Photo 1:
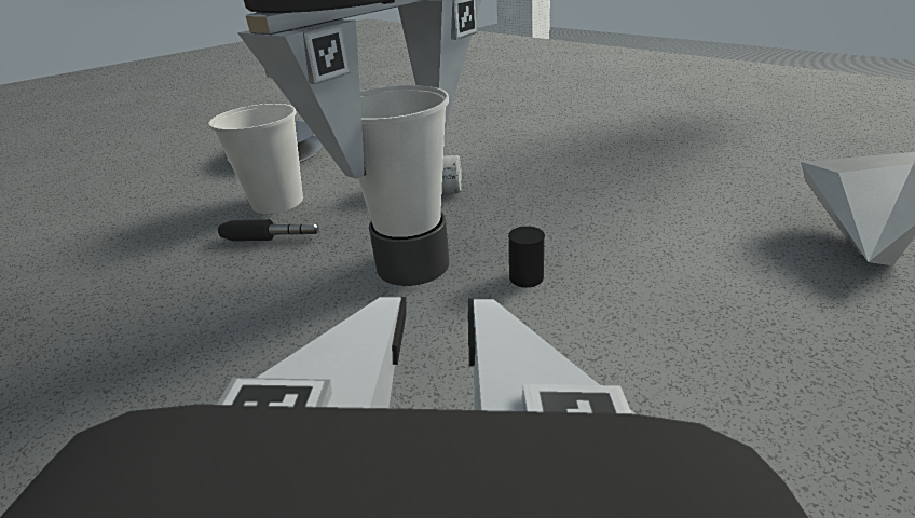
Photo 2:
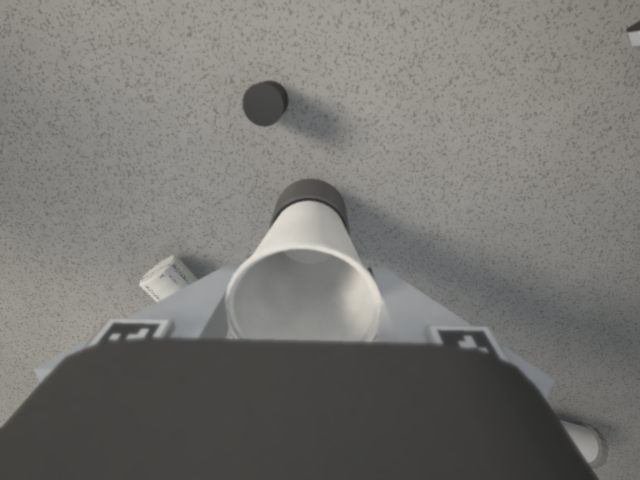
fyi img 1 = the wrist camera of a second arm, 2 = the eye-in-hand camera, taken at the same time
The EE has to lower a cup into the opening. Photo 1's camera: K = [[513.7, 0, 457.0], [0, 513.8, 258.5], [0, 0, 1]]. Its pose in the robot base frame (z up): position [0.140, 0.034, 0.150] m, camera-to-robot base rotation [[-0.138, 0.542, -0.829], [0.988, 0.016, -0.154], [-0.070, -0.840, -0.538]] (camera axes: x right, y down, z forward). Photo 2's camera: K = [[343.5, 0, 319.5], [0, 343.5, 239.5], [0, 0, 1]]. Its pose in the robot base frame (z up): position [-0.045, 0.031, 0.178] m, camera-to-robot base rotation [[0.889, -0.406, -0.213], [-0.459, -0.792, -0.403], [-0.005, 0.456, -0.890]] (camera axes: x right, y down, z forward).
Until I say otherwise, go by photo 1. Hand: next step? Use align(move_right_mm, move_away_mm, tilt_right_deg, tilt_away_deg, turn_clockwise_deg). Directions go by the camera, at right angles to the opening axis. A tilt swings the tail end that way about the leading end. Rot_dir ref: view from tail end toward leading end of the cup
align(0.0, 0.0, 0, 0, 0)
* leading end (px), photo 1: (406, 220)
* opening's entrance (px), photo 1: (407, 221)
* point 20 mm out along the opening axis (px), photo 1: (402, 185)
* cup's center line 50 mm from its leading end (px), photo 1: (393, 123)
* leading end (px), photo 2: (309, 234)
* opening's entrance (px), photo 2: (309, 233)
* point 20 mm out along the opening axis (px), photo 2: (307, 253)
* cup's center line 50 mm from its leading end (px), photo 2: (304, 295)
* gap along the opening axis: 1 mm
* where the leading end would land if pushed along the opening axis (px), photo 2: (309, 233)
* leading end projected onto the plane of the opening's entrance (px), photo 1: (407, 221)
